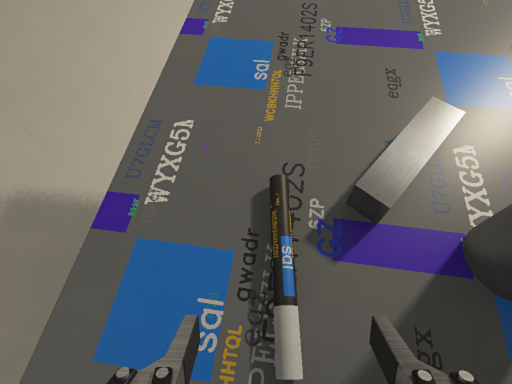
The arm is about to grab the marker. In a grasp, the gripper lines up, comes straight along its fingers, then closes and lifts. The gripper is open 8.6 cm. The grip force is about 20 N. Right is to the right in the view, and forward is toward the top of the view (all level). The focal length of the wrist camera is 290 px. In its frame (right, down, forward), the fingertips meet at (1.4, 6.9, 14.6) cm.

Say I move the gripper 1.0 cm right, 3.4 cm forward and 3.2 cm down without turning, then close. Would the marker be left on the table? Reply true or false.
true
